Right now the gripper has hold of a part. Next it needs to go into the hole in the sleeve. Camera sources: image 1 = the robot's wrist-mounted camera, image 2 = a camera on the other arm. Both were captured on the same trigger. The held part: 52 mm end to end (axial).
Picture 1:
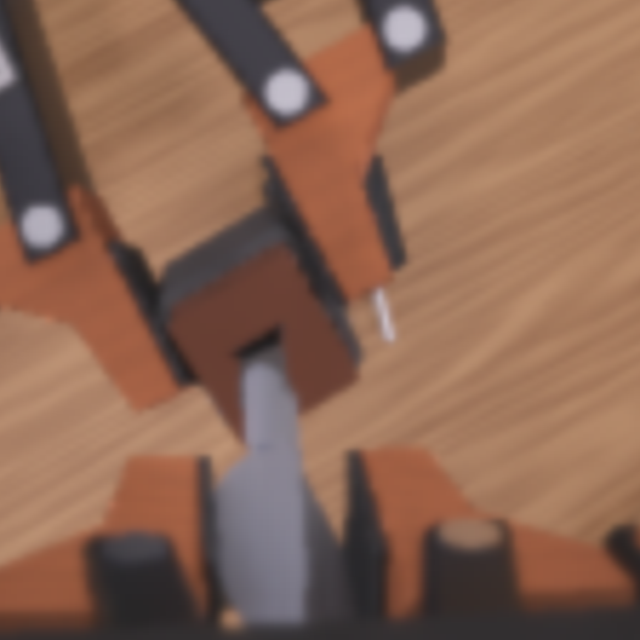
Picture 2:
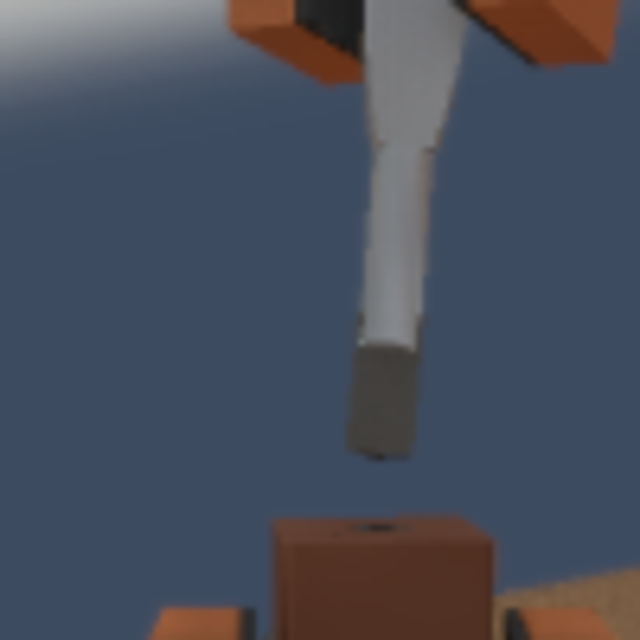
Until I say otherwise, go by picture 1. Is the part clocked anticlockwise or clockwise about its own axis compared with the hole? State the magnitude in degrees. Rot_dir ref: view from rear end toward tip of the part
Can't tell exactly from this view: somewhere between 18.0° clockwise and 12.0° anticlockwise. I'd look again from closer, or from another side.

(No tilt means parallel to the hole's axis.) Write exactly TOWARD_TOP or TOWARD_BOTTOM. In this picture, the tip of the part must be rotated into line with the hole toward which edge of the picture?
TOWARD_BOTTOM
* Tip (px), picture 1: (266, 363)
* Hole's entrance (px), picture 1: (265, 352)
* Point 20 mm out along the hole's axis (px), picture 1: (274, 400)
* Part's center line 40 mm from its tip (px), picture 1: (286, 575)
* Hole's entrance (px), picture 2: (377, 529)
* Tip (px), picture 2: (378, 455)
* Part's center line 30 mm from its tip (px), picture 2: (410, 78)
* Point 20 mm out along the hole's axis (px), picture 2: (376, 264)
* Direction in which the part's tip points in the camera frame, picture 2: [-0.10, 0.99, -0.12]
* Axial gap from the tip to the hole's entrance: 5.6 mm
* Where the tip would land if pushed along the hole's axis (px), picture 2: (378, 529)
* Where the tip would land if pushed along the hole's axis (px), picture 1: (264, 351)

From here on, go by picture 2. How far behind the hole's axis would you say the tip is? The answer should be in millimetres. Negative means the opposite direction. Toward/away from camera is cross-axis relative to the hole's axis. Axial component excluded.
-0.2

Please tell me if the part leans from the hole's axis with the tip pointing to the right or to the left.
Left

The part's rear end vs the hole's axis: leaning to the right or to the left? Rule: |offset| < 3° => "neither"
Right
